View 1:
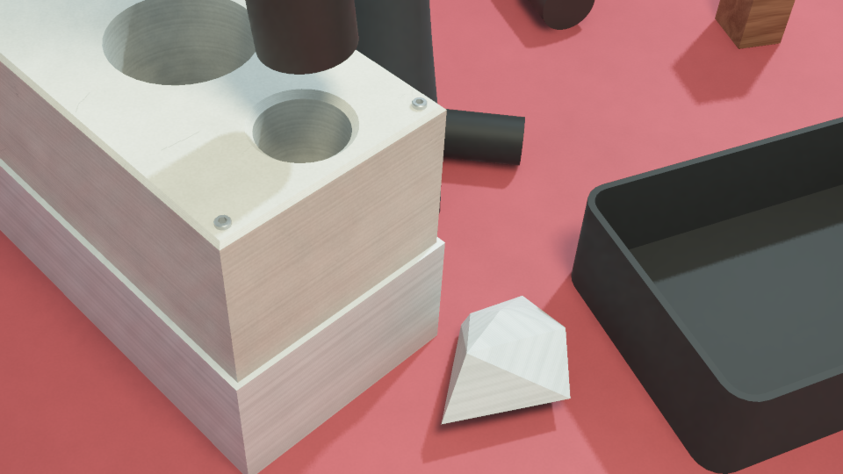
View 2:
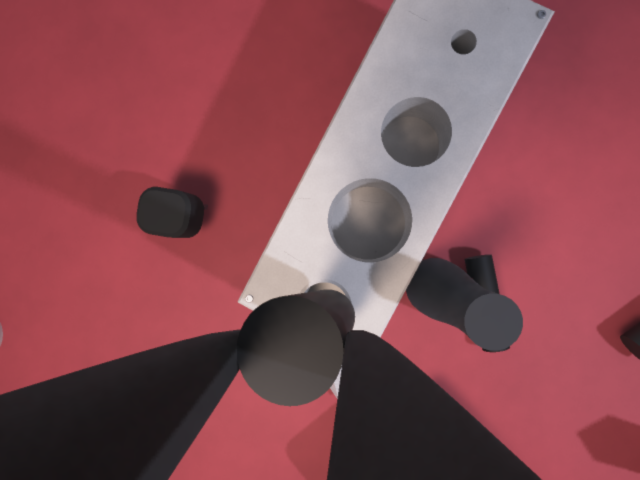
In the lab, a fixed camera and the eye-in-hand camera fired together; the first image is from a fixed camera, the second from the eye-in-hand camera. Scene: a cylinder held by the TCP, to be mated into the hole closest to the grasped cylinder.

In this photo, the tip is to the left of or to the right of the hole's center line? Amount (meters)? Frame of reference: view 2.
Right, 0.0041 m
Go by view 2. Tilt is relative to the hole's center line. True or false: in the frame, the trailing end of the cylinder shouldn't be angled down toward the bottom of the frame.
False
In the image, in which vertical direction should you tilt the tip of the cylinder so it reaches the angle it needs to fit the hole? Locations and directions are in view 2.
Up
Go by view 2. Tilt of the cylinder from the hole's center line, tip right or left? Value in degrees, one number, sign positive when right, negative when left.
1
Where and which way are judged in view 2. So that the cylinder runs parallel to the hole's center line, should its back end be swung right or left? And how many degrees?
Right, 1°
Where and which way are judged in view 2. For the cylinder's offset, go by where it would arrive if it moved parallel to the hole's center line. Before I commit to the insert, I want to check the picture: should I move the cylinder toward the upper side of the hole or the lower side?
Move it toward the upper side in the picture.
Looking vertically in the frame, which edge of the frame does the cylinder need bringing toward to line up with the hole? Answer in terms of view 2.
The top edge
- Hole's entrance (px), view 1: (302, 124)
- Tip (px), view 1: (307, 42)
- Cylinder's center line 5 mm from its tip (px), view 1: (304, 26)
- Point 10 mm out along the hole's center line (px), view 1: (300, 96)
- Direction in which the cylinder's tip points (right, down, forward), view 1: [0.06, 0.70, 0.71]
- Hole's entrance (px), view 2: (323, 307)
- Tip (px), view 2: (328, 316)
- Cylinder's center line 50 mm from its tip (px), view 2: (316, 326)
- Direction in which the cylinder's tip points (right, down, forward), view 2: [0.11, 0.10, 0.99]
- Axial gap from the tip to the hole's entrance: 0.0247 m
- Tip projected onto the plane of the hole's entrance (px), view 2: (331, 308)
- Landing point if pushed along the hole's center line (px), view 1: (310, 116)
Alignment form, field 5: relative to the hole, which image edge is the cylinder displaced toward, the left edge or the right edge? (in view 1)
Right edge
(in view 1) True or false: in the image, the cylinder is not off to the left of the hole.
True
